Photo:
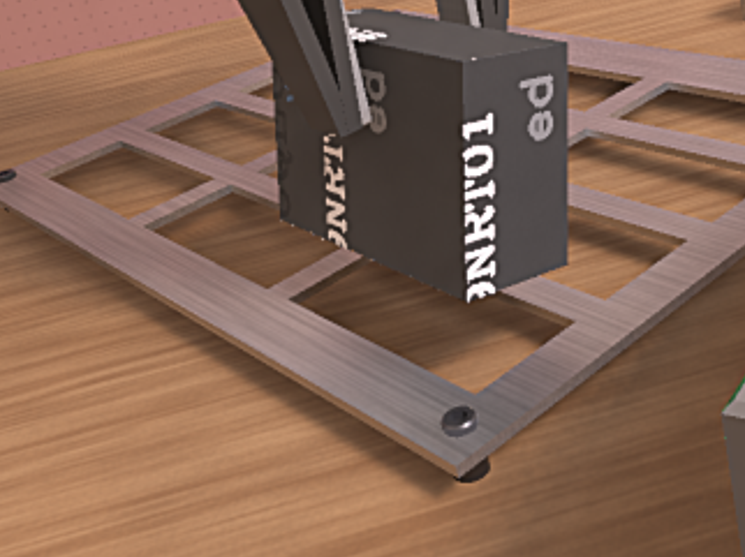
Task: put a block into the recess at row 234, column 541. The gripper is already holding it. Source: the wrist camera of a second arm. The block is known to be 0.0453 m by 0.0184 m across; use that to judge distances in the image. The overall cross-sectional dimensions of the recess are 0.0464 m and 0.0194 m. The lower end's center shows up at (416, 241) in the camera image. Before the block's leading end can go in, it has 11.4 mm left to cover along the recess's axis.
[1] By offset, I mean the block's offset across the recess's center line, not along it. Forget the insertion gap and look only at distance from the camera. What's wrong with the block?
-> Too close to the camera.

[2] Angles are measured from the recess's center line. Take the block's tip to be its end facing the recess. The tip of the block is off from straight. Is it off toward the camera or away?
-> toward

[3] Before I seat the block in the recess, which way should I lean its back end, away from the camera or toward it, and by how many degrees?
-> Toward the camera, by 6.8 degrees.

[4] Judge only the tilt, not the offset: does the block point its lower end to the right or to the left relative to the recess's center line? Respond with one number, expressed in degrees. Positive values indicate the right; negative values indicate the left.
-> -10.9

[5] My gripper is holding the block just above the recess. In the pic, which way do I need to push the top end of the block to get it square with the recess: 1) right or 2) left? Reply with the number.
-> 2

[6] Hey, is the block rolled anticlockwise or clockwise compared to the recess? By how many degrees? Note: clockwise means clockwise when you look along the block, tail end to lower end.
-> 0.0°

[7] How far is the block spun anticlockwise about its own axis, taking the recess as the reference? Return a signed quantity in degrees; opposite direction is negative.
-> 0.0

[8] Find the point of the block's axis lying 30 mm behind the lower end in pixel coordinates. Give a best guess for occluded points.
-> (410, 41)

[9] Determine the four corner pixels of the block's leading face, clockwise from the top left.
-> (280, 220), (376, 194), (568, 265), (467, 302)

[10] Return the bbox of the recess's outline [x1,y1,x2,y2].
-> [410, 182, 688, 300]

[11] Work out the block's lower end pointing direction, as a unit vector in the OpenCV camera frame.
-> [0.00, 0.98, 0.20]

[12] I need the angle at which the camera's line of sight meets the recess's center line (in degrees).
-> 62.3°

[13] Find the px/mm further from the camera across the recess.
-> 2.9

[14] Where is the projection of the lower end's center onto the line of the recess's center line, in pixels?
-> (529, 172)

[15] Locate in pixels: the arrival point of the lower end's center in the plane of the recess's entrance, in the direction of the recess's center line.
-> (432, 307)
